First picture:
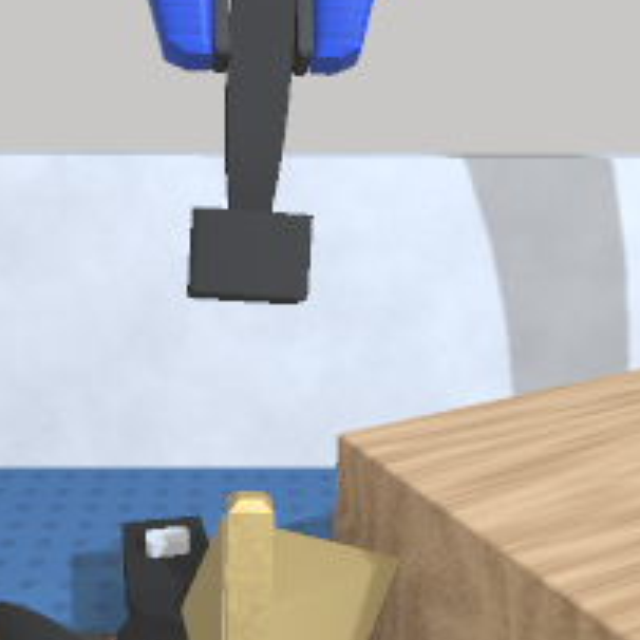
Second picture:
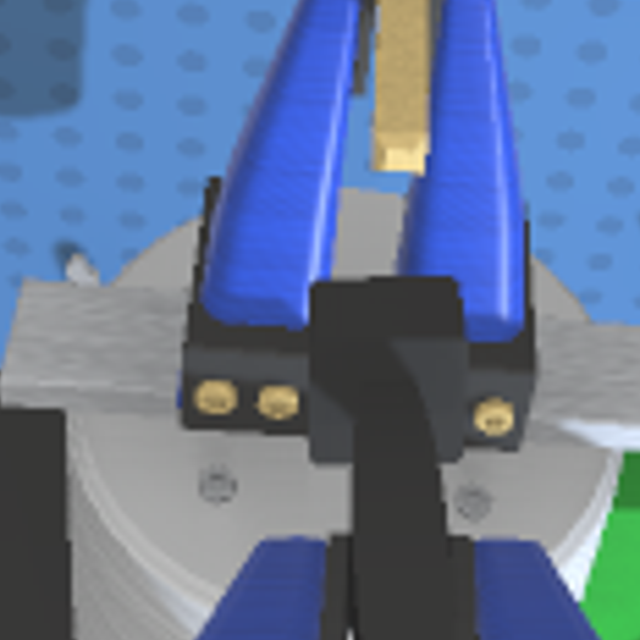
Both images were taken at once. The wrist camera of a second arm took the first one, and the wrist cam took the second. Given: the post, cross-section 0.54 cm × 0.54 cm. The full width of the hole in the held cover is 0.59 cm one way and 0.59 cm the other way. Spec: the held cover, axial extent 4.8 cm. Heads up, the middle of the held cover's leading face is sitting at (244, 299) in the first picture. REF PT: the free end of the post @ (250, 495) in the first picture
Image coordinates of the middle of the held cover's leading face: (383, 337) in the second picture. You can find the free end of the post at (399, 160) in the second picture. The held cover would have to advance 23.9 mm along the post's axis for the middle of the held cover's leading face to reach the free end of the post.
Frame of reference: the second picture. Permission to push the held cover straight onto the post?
Not yet. Swing the held cover's rear end 3° left and 13° to the far side, pivoting on its leading end. Move the held cover 1.1 mm right and 0.5 mm to the far side. Then guide it straight on.

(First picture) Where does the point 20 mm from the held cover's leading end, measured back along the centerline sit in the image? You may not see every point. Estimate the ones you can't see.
(255, 124)

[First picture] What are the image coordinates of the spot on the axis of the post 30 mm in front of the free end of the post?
(255, 247)

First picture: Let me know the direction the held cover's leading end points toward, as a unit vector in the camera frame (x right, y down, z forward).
[-0.06, 1.00, 0.04]

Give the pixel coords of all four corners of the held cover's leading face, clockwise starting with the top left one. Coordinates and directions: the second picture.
(309, 275), (460, 274), (454, 396), (309, 397)

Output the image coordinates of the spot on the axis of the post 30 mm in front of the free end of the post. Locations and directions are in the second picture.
(395, 395)

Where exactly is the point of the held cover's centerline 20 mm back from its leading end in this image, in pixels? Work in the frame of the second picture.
(393, 488)

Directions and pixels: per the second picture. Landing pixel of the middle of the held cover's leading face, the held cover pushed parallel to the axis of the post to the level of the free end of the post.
(388, 156)

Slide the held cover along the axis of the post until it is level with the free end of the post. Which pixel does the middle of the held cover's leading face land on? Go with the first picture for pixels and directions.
(240, 493)

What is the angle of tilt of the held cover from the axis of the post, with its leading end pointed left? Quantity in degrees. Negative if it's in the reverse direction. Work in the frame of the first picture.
2

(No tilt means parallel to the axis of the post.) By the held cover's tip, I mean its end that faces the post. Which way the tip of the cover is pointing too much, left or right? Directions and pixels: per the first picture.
It points too much to the left.
